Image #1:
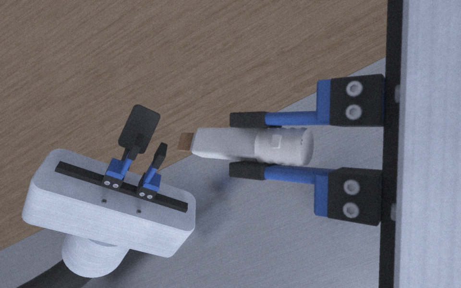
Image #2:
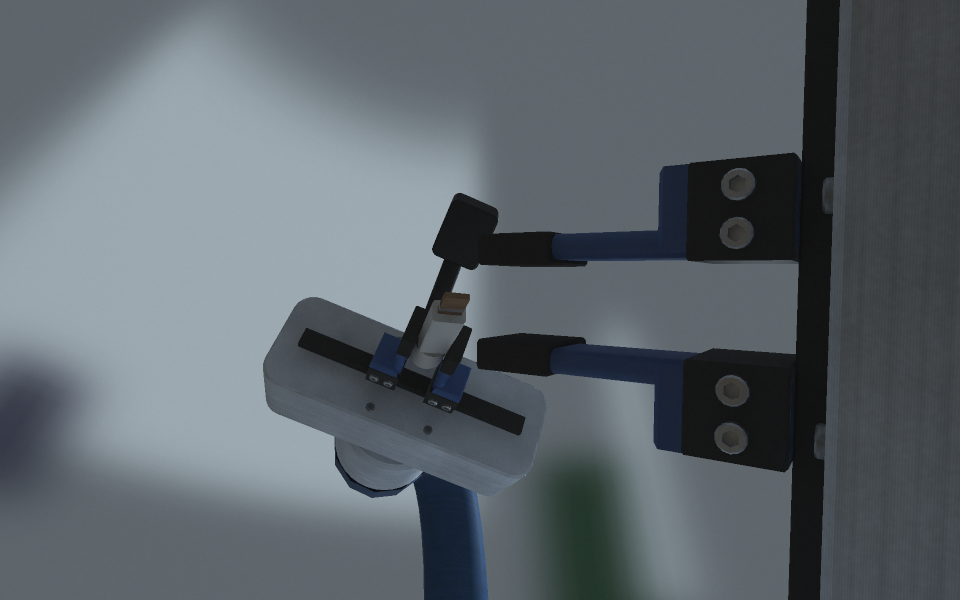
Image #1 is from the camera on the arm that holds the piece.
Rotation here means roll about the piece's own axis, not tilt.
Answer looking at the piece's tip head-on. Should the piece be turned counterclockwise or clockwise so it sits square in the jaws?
Clockwise
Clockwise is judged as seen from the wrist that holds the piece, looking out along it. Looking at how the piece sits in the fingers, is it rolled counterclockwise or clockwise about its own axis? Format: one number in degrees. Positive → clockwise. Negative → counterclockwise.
19
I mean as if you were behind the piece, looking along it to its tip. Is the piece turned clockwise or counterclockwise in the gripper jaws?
Clockwise
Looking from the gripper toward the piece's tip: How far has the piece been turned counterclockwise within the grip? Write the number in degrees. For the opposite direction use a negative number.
-19
